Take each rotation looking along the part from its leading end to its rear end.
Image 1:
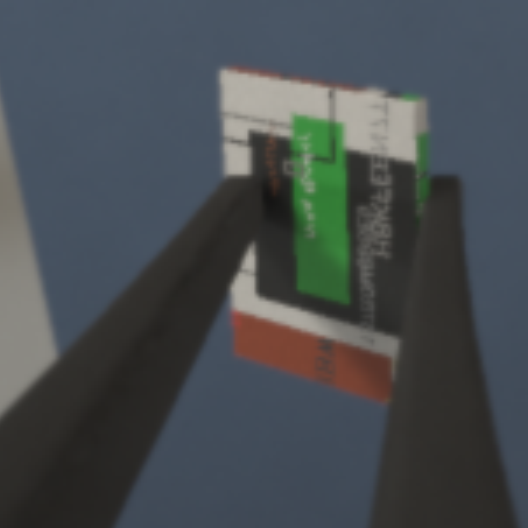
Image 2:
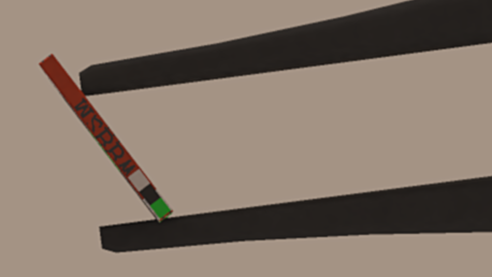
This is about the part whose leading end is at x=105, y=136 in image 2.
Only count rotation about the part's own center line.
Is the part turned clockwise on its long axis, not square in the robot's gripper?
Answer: No
